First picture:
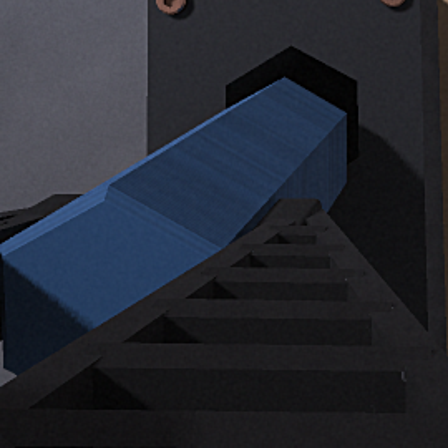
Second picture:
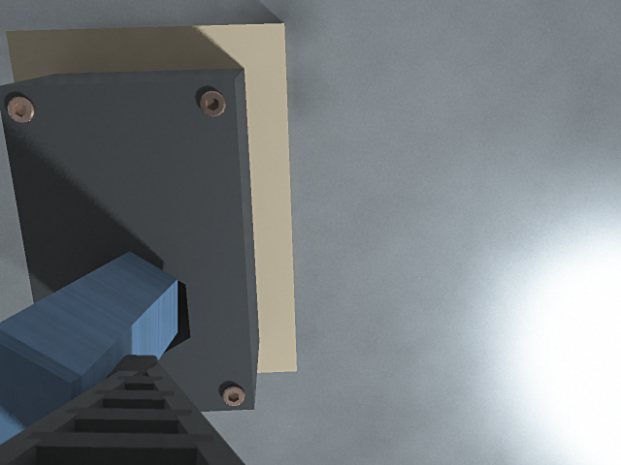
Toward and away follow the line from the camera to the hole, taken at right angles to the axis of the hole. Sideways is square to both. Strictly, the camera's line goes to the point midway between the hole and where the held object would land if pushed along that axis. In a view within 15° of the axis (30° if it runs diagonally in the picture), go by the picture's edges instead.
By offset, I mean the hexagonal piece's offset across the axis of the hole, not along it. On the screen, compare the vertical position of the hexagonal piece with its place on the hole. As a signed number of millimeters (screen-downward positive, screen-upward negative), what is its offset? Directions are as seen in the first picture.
+5 mm
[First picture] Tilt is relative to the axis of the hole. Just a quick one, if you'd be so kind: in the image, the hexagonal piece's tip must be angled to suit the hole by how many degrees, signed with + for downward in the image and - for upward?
+11°
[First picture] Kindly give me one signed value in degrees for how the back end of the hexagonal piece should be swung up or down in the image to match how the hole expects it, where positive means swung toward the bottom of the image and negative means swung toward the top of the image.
-11°
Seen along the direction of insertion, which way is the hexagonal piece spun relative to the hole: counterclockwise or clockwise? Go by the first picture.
It's spun clockwise.
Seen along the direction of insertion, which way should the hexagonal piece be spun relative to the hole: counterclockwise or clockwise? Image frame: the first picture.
It should be spun counterclockwise.
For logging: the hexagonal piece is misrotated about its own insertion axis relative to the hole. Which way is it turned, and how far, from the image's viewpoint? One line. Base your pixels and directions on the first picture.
clockwise 3 degrees
